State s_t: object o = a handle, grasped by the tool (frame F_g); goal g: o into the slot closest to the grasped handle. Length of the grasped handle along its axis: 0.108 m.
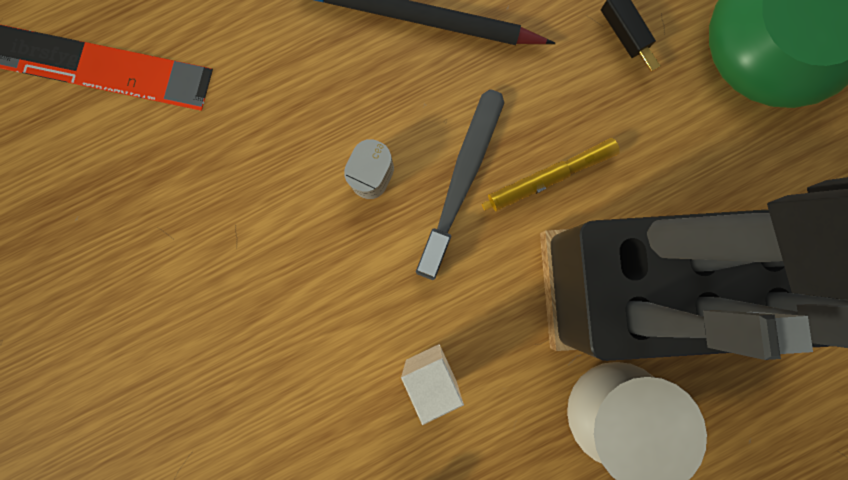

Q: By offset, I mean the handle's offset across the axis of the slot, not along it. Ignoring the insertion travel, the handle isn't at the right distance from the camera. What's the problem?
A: It's too close to the camera.
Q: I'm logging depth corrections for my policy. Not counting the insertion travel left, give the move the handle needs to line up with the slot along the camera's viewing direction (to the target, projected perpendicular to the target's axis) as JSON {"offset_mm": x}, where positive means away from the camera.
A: {"offset_mm": 4.1}
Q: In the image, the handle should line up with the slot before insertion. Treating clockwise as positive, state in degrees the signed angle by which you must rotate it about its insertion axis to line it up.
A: +15.4°
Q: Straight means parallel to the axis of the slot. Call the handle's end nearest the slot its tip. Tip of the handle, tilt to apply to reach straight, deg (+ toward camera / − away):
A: -11.7°
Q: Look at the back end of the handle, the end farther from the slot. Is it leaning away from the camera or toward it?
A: Away
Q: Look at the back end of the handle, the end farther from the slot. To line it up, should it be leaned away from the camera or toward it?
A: Toward it
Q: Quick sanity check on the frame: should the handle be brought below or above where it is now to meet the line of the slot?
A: Below
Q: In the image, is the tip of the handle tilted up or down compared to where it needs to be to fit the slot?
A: up
